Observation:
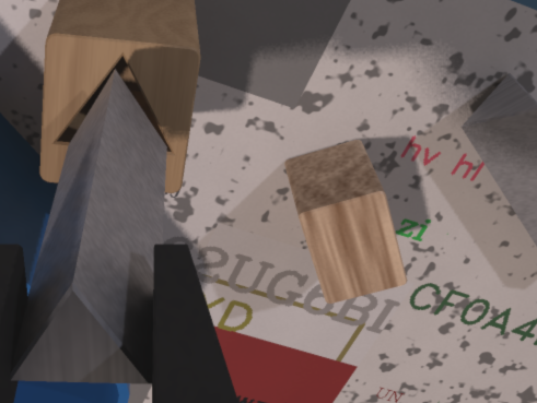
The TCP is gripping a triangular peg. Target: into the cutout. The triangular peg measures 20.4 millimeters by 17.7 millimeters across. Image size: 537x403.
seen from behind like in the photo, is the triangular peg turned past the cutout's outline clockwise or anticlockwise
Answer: anticlockwise
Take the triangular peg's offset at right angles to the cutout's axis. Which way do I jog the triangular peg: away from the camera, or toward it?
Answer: away
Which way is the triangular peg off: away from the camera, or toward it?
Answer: toward
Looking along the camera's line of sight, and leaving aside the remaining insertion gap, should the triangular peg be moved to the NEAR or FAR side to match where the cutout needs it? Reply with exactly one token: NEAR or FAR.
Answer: FAR
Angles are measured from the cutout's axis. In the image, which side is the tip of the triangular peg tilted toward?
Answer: Right
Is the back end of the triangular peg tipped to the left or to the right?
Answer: left
